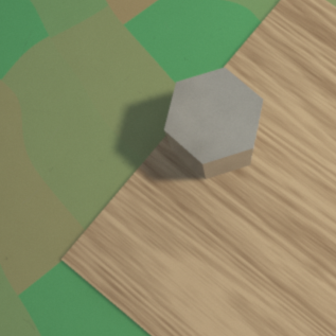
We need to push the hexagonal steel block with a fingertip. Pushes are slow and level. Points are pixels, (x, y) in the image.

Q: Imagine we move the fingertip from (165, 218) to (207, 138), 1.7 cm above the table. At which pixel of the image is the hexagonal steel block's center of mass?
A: (214, 125)

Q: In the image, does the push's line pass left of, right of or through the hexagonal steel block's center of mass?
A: Through it

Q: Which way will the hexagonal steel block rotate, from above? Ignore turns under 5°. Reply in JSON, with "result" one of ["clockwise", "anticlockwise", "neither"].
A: {"result": "neither"}
